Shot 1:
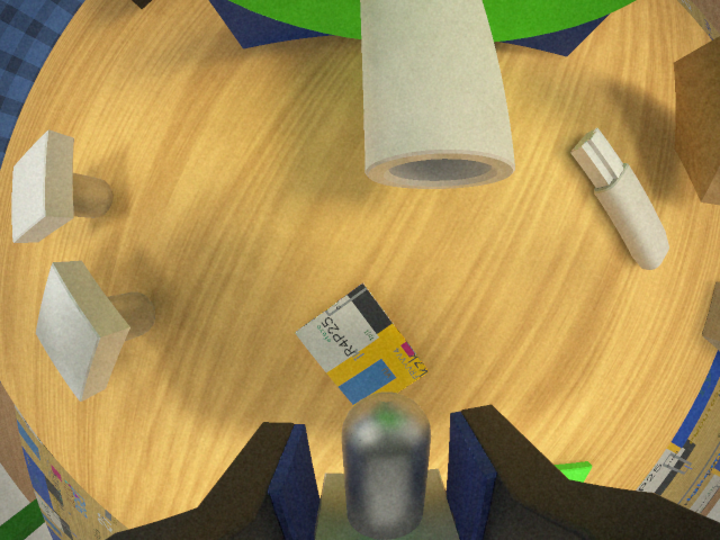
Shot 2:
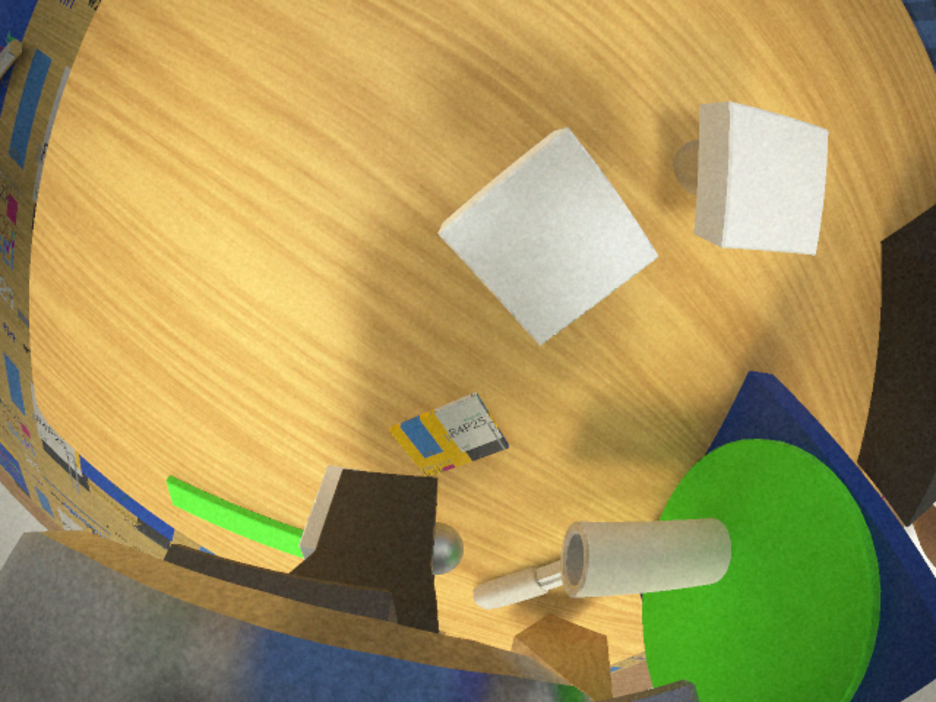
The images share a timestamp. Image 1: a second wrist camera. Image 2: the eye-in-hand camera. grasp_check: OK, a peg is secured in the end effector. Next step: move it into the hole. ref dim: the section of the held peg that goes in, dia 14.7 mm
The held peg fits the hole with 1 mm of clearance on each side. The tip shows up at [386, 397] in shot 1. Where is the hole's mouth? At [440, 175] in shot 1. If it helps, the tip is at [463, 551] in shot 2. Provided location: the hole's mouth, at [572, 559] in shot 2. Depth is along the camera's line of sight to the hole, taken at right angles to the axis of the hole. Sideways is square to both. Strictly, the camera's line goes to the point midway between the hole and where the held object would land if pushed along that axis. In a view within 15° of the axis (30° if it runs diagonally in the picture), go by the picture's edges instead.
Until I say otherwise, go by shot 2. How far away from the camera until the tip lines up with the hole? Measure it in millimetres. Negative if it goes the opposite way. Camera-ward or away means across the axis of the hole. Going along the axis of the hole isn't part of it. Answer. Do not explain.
+10
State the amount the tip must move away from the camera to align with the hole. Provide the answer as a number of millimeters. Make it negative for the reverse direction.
+10
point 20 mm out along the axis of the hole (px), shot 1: [443, 299]
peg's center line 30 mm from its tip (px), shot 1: [384, 520]
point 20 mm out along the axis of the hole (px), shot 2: [508, 558]
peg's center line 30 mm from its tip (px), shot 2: [351, 536]
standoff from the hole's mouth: 35 mm
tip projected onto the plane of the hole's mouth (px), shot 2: [585, 555]
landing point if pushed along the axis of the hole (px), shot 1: [383, 167]
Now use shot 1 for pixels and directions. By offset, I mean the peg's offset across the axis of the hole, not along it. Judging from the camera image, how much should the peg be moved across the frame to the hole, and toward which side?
9 mm toward the right
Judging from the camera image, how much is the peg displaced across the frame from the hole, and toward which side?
9 mm toward the left
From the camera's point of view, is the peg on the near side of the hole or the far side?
The near side.
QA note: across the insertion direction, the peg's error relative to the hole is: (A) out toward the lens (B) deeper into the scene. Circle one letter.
A
